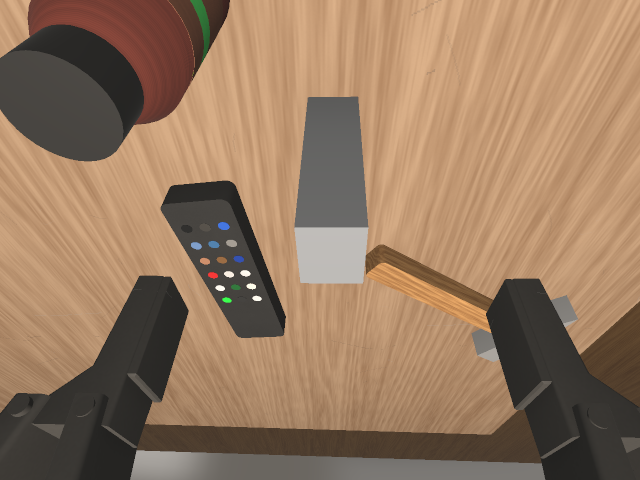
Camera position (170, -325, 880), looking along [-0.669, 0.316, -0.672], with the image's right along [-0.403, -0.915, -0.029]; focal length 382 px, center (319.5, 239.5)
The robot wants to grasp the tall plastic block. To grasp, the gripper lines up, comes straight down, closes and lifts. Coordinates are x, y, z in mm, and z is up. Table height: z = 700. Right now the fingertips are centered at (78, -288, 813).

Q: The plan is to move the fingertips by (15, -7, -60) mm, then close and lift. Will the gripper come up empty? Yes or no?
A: Yes
